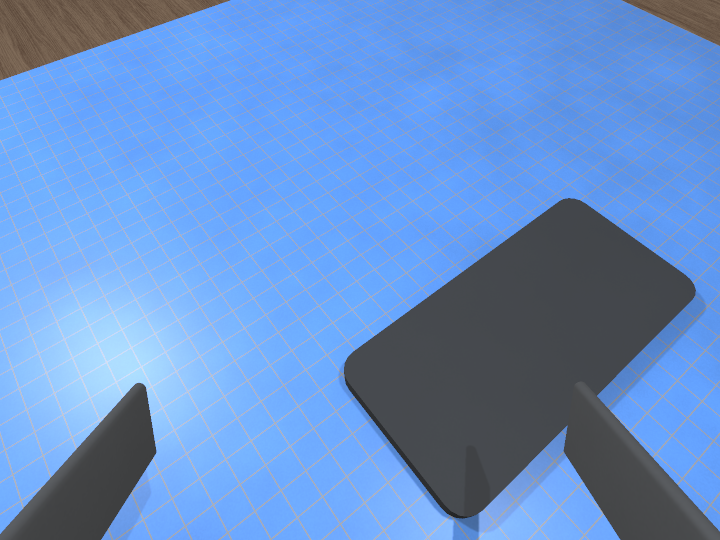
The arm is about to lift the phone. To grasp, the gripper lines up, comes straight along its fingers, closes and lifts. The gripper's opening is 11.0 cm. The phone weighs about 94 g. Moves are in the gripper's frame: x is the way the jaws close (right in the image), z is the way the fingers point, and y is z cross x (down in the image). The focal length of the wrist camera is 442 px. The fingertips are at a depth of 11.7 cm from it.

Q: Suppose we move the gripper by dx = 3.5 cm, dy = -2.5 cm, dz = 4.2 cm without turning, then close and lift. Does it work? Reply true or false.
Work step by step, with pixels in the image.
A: Open fingertips: (299, 280) and (624, 279)
Their height above the table: 6.2 cm
Way in: clear.
Between the pads: nothing. They close 5.8 cm to the side of it.
Answer: false

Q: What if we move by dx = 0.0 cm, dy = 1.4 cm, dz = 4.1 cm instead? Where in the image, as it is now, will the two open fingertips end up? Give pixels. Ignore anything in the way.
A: (207, 382) and (512, 381)

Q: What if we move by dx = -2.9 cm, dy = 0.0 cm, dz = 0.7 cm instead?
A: (58, 405) and (453, 404)
